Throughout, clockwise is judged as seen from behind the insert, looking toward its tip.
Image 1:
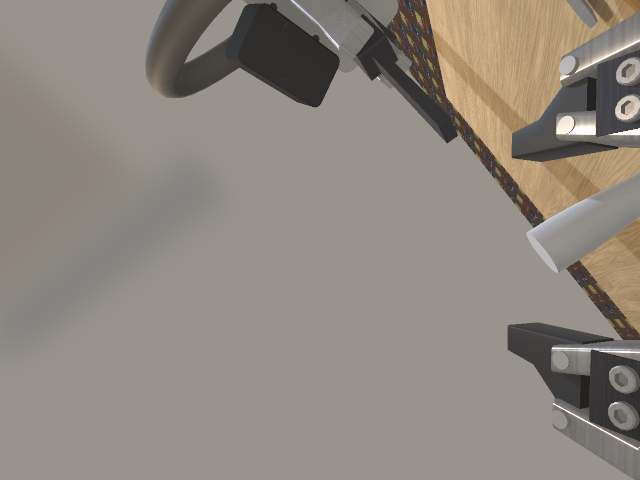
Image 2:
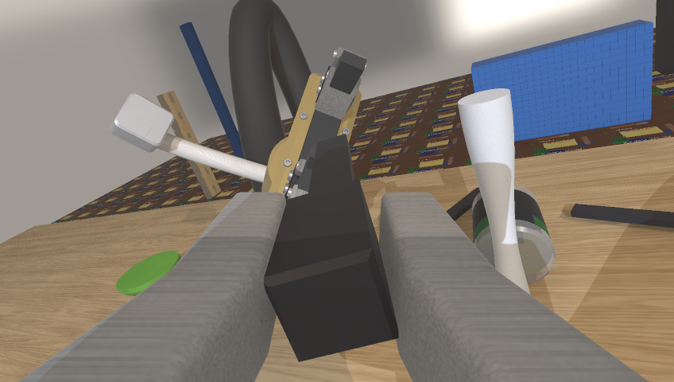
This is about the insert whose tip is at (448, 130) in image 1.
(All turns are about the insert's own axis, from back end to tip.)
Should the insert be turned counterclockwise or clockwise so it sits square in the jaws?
Clockwise
